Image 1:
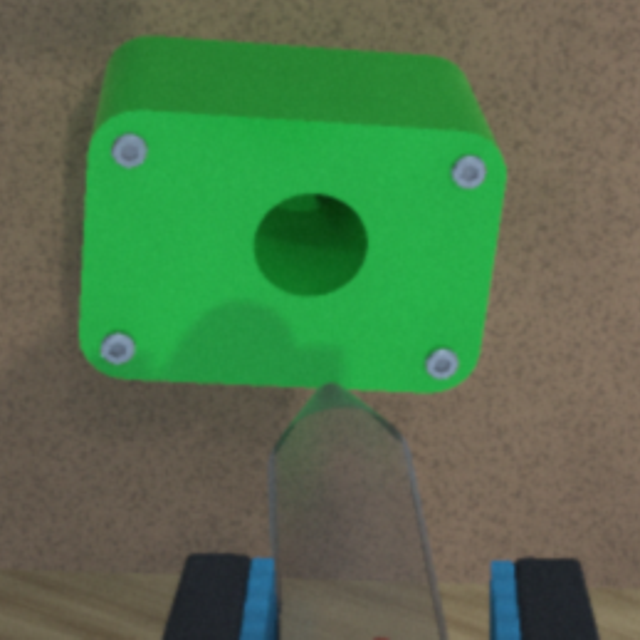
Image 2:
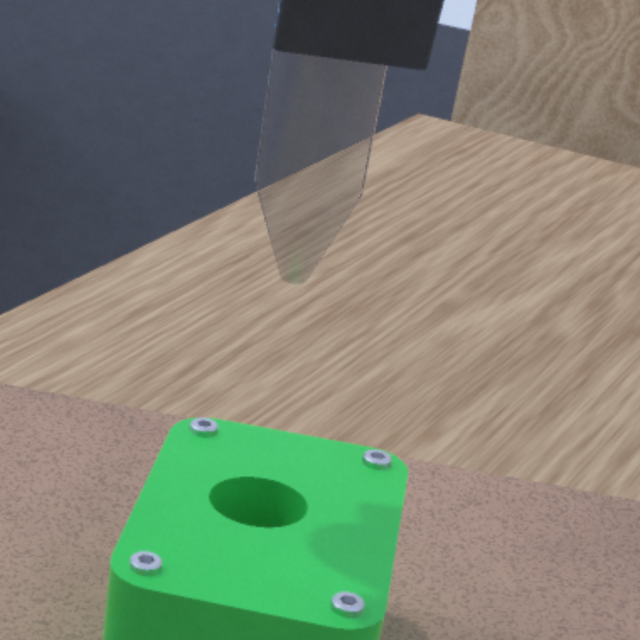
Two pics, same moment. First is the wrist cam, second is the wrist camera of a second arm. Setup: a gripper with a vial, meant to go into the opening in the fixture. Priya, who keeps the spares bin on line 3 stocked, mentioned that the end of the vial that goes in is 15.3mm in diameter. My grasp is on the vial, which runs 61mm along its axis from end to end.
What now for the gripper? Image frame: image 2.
It's lined up and straight, so push it straight in.
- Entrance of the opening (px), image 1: (310, 245)
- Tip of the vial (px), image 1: (330, 397)
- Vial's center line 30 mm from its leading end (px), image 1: (353, 576)
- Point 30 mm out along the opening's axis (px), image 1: (326, 363)
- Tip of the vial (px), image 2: (293, 278)
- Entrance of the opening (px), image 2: (258, 501)
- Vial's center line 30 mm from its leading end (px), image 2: (328, 65)
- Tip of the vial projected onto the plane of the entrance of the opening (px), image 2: (257, 501)
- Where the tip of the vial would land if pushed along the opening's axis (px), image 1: (310, 244)
